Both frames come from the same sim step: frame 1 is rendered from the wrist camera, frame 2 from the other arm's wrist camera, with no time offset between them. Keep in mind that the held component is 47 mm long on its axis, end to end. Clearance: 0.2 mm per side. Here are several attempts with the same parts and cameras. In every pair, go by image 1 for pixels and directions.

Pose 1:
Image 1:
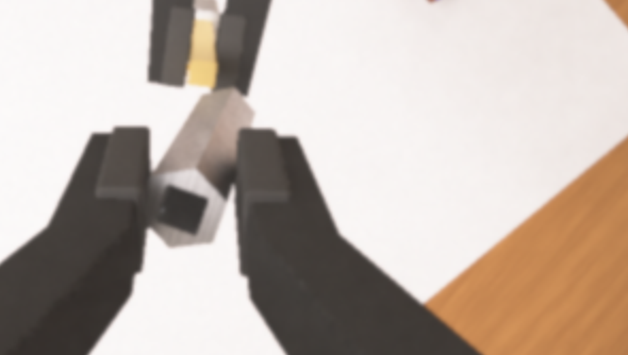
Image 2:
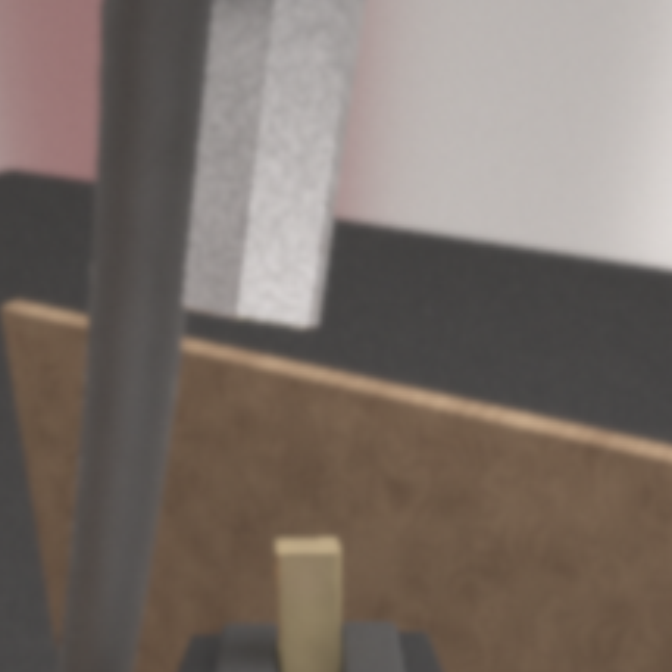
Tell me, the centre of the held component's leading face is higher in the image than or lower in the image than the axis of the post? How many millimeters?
3.8 mm lower
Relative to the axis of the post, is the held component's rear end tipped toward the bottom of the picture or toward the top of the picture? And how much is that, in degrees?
1 degree up
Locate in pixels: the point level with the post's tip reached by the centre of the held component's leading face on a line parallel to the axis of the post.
(221, 89)

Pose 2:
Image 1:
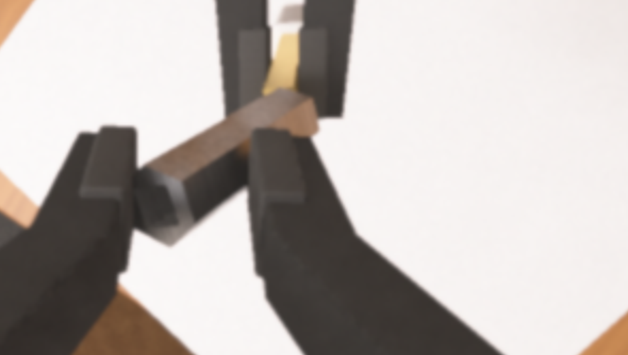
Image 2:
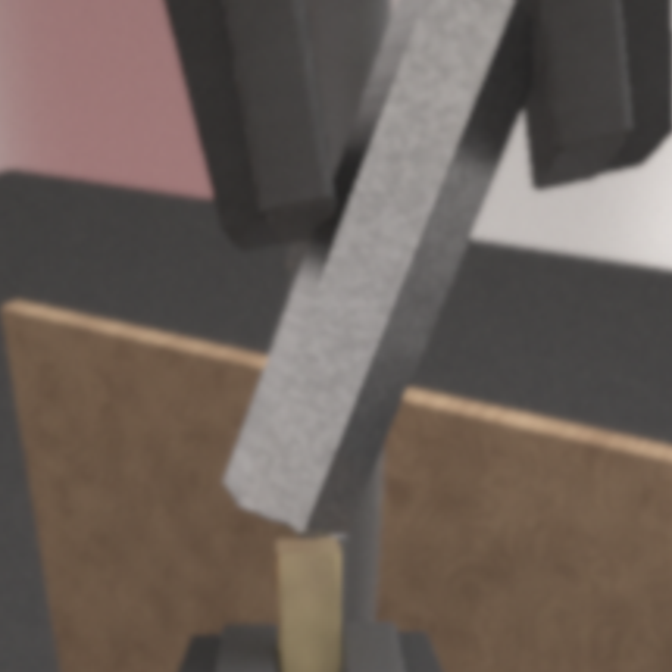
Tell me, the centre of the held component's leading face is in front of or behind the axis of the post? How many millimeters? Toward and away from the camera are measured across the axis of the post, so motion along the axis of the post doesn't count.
2.1 mm behind
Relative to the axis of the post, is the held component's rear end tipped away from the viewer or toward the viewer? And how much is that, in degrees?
4 degrees away
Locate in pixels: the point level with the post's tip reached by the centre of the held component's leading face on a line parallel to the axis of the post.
(291, 114)

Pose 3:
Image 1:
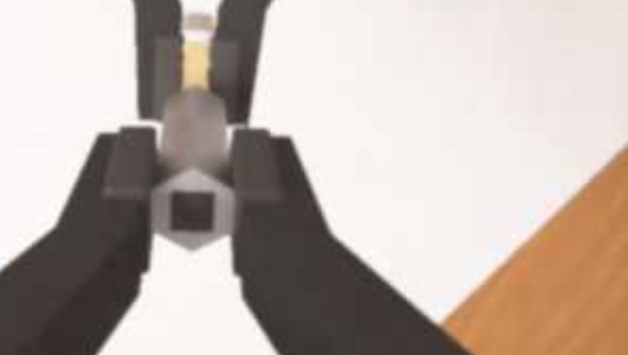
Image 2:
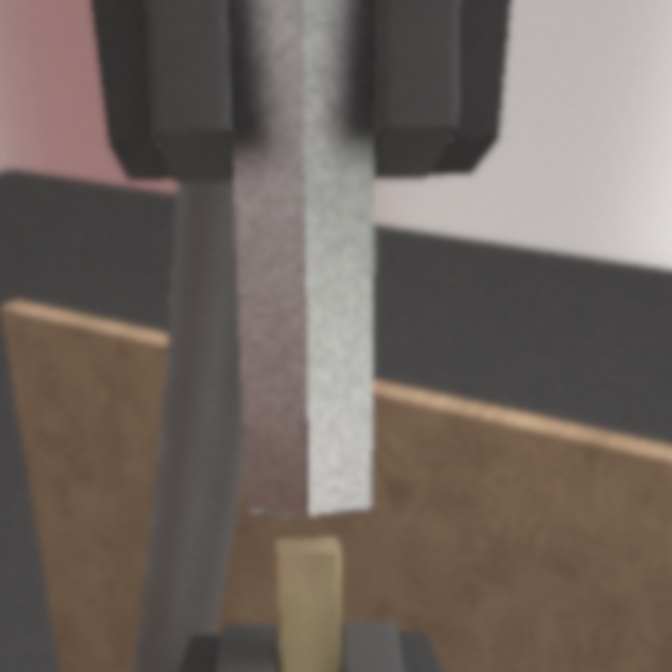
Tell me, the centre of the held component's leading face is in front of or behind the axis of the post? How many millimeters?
0.0 mm
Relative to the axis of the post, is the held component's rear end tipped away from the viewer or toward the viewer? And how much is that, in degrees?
0 degrees
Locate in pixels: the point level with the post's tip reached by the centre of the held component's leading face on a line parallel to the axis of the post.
(194, 108)
